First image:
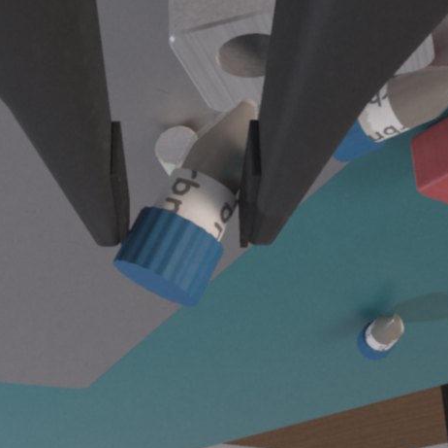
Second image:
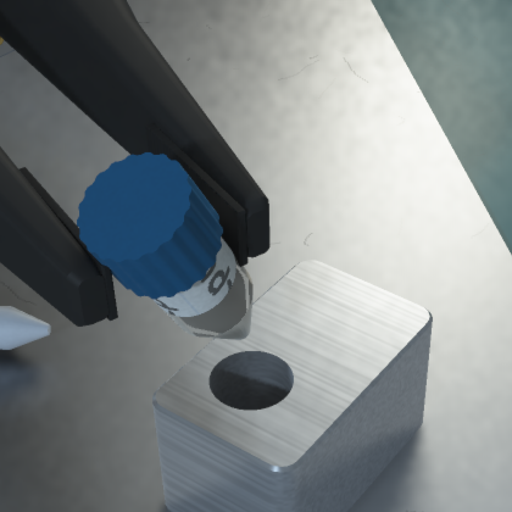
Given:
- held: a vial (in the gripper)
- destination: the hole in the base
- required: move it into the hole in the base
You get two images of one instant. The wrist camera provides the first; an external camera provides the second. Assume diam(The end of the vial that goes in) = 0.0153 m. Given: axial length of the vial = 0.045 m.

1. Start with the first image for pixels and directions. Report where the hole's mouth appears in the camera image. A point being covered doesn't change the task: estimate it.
(252, 56)
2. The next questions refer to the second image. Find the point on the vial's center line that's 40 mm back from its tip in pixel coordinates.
(146, 221)
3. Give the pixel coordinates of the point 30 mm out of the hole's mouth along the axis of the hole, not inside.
(245, 256)
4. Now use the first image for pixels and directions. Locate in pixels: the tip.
(249, 102)
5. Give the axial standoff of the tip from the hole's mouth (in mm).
12.7 mm
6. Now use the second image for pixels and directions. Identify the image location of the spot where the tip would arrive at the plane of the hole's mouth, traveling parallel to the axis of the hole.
(243, 380)
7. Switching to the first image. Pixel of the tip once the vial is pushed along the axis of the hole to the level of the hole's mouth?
(247, 54)
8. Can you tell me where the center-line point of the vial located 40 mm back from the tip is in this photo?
(165, 263)
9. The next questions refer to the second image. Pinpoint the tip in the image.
(240, 330)
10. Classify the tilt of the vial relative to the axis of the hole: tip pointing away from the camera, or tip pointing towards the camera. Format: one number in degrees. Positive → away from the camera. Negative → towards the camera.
20
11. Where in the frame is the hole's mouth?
(251, 379)
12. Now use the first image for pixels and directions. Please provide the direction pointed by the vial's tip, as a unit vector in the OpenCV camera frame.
[0.45, -0.86, 0.25]
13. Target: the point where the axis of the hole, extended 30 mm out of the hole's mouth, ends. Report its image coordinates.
(258, 175)
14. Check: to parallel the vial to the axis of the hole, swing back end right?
yes
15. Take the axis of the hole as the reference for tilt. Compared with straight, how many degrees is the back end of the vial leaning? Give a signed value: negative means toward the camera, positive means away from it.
+4°
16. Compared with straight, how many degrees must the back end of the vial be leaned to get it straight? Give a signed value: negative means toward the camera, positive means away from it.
-4°
